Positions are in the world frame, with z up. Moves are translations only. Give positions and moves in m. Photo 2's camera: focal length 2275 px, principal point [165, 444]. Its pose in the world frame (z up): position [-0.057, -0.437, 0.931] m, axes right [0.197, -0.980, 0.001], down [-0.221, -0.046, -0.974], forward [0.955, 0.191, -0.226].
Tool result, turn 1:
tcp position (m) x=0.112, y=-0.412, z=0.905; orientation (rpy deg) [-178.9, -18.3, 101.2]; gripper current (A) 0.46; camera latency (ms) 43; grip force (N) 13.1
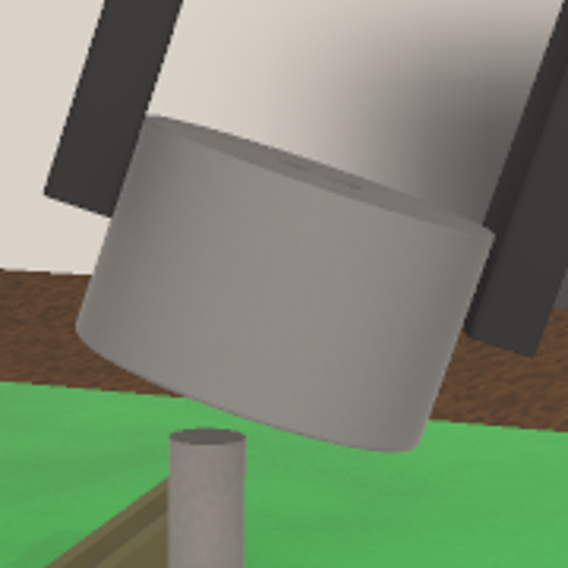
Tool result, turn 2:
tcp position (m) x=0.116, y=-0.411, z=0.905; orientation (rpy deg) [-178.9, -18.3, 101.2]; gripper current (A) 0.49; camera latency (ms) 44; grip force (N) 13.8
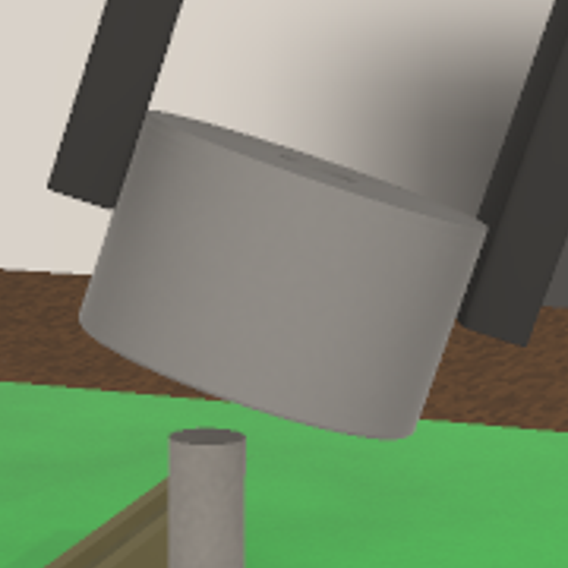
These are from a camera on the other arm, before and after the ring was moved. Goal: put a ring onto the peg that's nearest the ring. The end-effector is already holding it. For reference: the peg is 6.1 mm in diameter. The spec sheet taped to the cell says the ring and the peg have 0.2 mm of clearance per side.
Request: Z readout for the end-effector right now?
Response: 0.905

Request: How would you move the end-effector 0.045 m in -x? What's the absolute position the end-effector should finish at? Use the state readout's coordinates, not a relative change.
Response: x=0.071, y=-0.411, z=0.905

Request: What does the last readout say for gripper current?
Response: 0.49 A

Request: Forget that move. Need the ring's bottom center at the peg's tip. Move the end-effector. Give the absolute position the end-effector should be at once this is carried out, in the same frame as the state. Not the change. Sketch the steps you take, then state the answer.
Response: Now at x=0.116, y=-0.411, z=0.905
Move by x=0.001, y=0.003, z=-0.005
x: 0.116 + 0.001 = 0.117
y: -0.411 + 0.003 = -0.408
z: 0.905 - 0.005 = 0.900
So: x=0.117, y=-0.408, z=0.900
